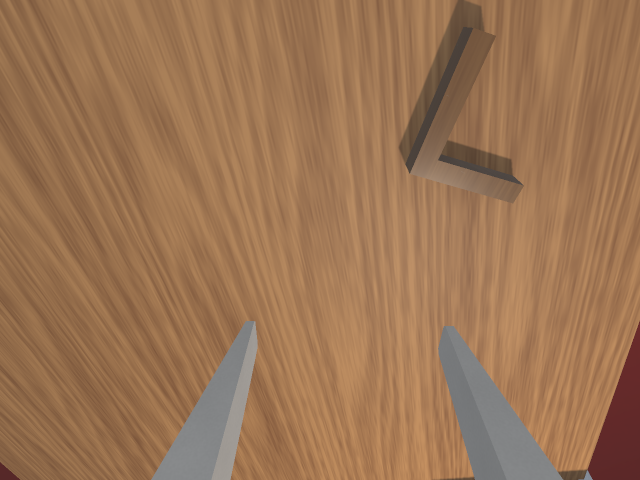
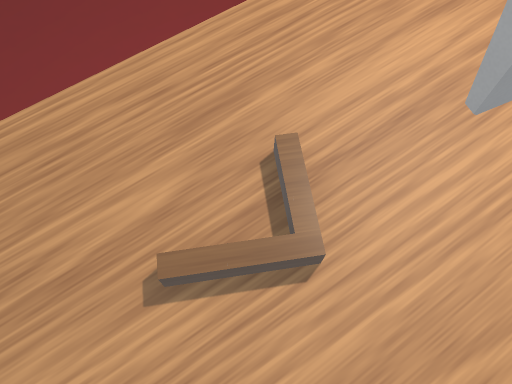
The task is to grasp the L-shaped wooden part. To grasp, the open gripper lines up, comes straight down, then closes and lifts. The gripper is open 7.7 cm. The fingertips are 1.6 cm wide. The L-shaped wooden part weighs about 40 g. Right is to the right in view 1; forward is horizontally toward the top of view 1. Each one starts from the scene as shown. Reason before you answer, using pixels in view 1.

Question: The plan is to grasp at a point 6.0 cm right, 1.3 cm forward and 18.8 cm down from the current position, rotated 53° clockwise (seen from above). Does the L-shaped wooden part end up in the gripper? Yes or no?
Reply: Open fingertips: (388, 119) and (433, 192)
Their height above the table: 0.6 cm
Way in: clear.
The fingers overlap it by 1.6 cm from their tips.
They meet a corner or a slope.
That's too steep for friction to hold.
Answer: No

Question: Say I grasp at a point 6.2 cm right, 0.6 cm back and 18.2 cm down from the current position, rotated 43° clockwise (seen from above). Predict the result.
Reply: Open fingertips: (382, 150) and (441, 209)
Their height above the table: 1.1 cm
Way in: clear.
The fingers overlap it by 1.1 cm from their tips.
They meet a corner or a slope.
That's too steep for friction to hold.
Answer: It slips out as the fingers close.

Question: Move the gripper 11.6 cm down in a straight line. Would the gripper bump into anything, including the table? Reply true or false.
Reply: Path of the gripper's tip: (348, 335) to (341, 209)
Height above the table: 19.4 cm to 7.8 cm
Nothing is in the way.
Answer: false

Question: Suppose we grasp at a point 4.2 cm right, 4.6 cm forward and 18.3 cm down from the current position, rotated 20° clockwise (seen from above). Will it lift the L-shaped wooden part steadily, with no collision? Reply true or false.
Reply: Open fingertips: (350, 99) and (440, 135)
Their height above the table: 1.1 cm
Way in: a finger hits the L-shaped wooden part at (450, 132).
Answer: false

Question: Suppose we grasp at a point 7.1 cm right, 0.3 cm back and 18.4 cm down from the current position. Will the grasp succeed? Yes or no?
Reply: Open fingertips: (378, 176) and (470, 177)
Their height above the table: 0.9 cm
Way in: a finger hits the L-shaped wooden part at (477, 176).
Answer: No
